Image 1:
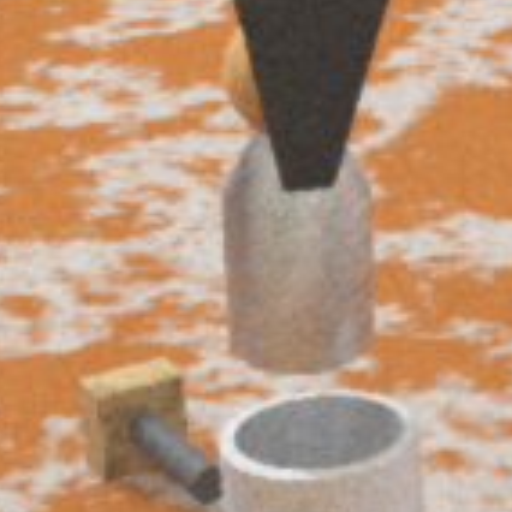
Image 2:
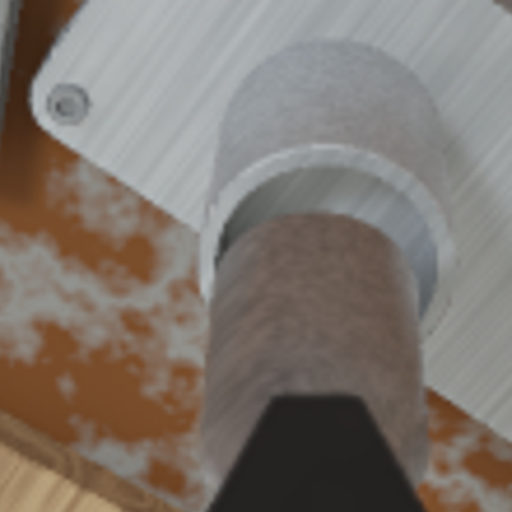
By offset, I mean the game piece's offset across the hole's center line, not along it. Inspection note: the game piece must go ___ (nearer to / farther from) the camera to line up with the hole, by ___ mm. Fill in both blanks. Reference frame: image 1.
Nearer to, 3.5 mm
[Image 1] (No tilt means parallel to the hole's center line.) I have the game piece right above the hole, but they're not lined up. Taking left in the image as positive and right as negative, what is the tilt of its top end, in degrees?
-2.3°
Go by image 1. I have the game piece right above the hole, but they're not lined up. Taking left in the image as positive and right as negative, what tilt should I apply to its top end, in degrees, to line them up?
2.3°
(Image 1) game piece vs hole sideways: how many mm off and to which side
1.4 mm, left
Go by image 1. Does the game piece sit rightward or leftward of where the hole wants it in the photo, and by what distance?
Leftward, 1.4 mm
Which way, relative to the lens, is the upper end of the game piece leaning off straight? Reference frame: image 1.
Toward the lens
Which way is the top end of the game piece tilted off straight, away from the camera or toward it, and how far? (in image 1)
Toward the camera, 9.5 degrees
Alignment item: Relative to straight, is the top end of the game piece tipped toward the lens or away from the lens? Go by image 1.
The top end is tipped 9.5° toward the lens.
